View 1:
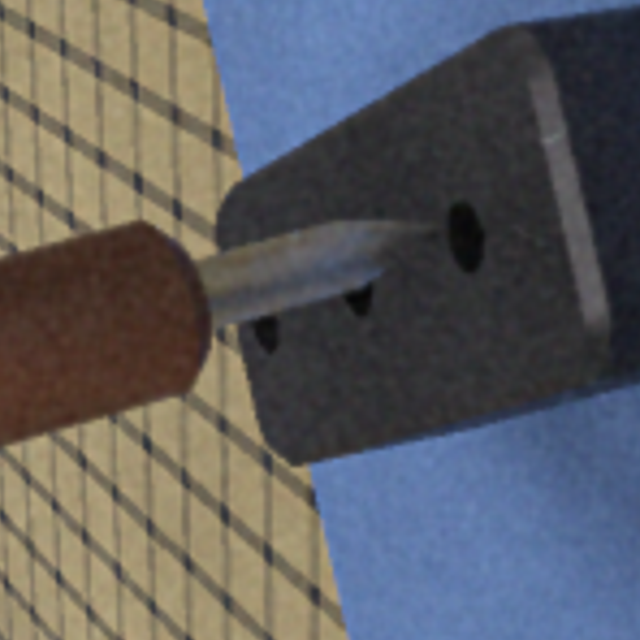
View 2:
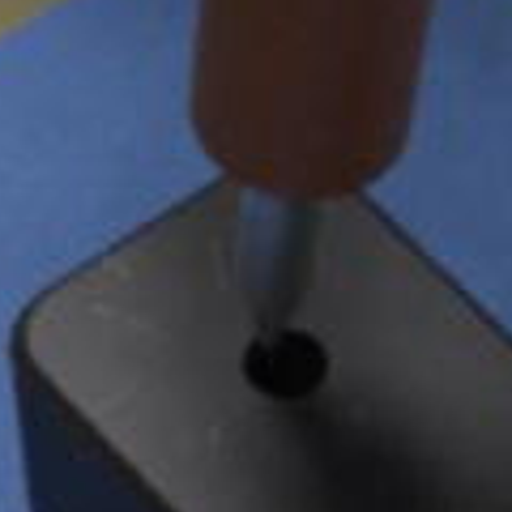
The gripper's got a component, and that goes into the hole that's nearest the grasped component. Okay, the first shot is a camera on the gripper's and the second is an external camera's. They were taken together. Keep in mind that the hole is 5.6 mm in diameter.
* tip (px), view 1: [441, 227]
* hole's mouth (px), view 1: [465, 237]
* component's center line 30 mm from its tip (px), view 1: [74, 331]
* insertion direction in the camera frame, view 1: [0.93, -0.18, 0.33]
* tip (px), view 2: [267, 344]
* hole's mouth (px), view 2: [285, 363]
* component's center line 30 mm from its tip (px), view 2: [310, 34]
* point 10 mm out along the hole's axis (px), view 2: [283, 268]
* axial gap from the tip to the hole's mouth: 2.1 mm
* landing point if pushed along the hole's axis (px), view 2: [267, 364]
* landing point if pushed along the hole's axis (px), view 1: [466, 223]
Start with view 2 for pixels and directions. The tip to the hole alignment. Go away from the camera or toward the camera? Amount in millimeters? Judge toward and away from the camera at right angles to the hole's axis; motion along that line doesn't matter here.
away, 0.1 mm
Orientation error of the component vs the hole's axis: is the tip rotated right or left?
left
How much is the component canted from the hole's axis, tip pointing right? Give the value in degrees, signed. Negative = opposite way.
-5.7
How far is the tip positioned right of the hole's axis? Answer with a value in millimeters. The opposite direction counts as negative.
-1.1
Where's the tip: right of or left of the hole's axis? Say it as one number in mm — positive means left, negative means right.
+1.1
